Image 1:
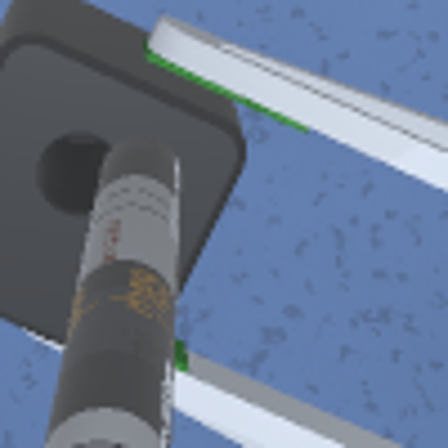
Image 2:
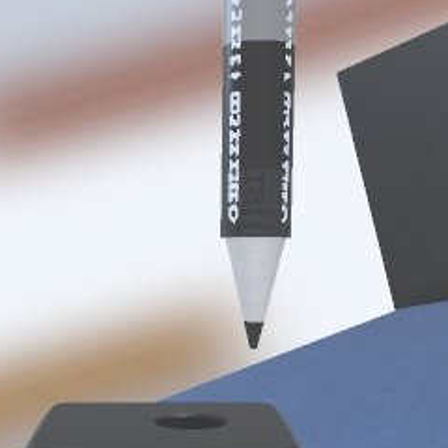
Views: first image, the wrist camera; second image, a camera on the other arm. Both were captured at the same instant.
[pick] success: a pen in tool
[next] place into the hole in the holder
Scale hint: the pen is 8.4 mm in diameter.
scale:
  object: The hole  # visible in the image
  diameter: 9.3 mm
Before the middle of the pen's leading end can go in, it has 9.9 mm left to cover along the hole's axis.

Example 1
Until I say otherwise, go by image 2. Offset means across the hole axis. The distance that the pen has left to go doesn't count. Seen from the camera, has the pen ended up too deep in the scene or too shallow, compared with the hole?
Too shallow

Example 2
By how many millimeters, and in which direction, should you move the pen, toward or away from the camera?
4.0 mm away from the camera

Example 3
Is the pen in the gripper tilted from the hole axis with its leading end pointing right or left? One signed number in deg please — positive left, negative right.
0

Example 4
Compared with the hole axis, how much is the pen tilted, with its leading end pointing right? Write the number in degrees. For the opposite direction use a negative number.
0

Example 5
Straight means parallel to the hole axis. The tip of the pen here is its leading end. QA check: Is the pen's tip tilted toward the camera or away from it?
The tip is tilted 3° toward the camera.

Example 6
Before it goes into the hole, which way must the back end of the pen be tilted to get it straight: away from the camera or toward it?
The back end must be tilted 3° toward the camera.

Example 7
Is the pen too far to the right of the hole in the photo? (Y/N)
Y

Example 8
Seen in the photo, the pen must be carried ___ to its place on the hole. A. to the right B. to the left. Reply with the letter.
B

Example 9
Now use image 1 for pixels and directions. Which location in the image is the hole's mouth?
[80, 174]

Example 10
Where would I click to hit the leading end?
[143, 151]

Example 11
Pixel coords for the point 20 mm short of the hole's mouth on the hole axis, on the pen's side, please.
[78, 215]

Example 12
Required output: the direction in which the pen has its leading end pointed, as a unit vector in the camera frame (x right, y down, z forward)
[0.05, -0.19, 0.98]

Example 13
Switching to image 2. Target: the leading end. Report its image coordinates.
[253, 348]

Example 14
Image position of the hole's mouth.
[191, 421]

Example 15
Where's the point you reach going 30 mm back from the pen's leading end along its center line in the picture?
[258, 91]

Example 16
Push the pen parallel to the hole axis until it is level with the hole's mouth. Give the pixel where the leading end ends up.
[251, 428]

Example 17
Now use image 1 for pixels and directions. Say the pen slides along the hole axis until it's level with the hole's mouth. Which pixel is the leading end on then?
[142, 133]
